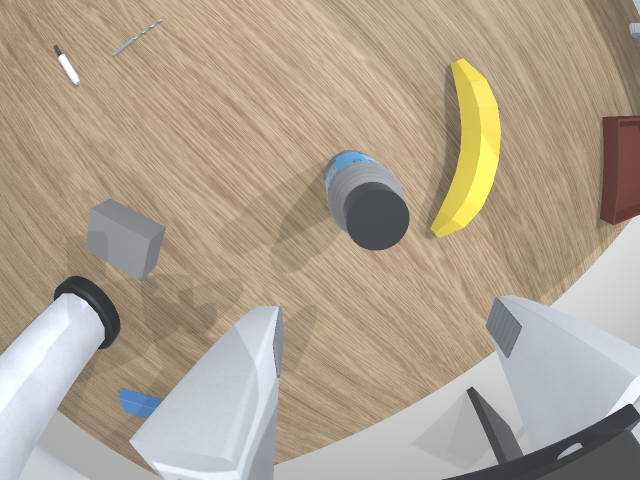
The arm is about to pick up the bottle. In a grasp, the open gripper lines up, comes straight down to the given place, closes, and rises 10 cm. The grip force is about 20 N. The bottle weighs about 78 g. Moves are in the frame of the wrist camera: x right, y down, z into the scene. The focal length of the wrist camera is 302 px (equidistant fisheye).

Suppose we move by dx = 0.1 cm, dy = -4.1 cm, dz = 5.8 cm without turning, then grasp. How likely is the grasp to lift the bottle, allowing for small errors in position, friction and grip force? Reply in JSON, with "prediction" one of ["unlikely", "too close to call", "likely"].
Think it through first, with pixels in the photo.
Open fingertips: (299, 211) and (436, 211)
Their height above the table: 7.7 cm
Way in: clear.
The fingers overlap it by 2.4 cm from their tips.
Width at the pads: 3.3 cm
Once gripped, the pads press on it about 25° from head-on.
Weight: about 78 g
Center of mass: (360, 190), 0.3 cm horizontally from the middle of where it's gripped
The pads can hold that.
Answer: {"prediction": "likely"}
